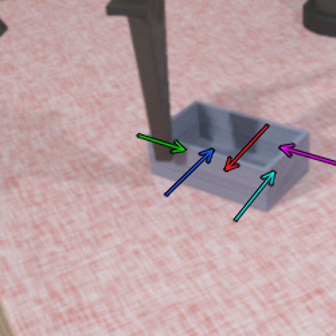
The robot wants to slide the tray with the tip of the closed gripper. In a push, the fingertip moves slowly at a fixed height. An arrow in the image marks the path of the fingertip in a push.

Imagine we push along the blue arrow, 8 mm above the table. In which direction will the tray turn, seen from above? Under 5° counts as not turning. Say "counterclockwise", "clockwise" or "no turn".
clockwise
